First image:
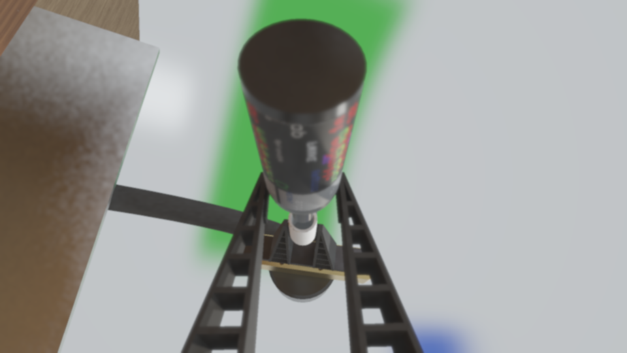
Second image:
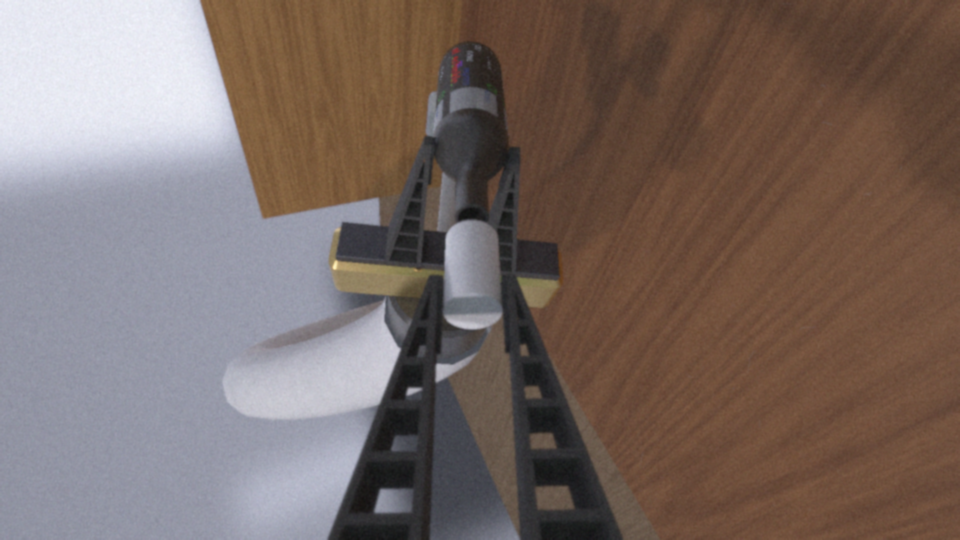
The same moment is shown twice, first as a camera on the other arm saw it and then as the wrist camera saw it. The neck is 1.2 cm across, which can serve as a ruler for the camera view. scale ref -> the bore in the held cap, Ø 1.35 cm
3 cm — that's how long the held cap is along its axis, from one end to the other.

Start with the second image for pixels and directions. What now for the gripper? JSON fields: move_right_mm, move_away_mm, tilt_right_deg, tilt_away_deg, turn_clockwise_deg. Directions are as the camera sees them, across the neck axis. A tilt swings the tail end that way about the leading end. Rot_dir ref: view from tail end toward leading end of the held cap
{"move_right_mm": 0.0, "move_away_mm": 0.0, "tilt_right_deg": 0, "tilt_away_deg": 0, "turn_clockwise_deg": 0}
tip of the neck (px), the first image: [302, 212]
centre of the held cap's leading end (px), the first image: [302, 218]
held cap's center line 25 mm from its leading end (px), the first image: [302, 230]
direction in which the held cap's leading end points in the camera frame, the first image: [0.03, -0.44, -0.90]
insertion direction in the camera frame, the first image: [0.03, -0.44, -0.90]
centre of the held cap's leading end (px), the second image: [472, 238]
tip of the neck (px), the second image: [471, 218]
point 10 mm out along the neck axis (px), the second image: [472, 238]
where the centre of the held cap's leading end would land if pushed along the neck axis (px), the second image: [471, 218]
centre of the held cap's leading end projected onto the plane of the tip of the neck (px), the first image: [302, 212]
